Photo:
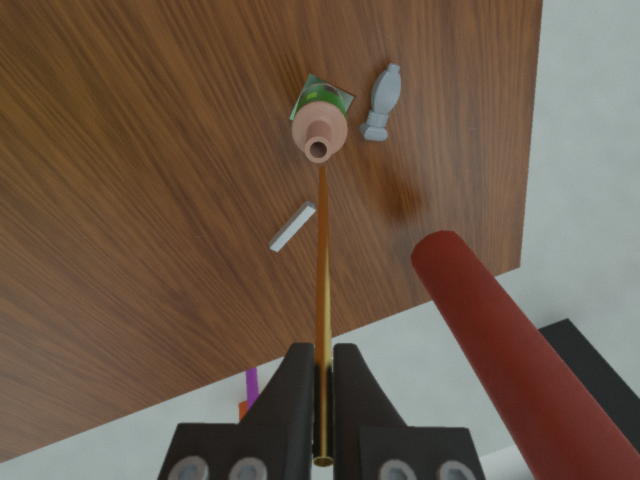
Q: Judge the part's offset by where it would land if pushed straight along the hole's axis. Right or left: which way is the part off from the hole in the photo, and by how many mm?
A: Right, 3 mm
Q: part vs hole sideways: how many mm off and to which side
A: 3 mm, right
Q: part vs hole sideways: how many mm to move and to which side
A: 3 mm, left
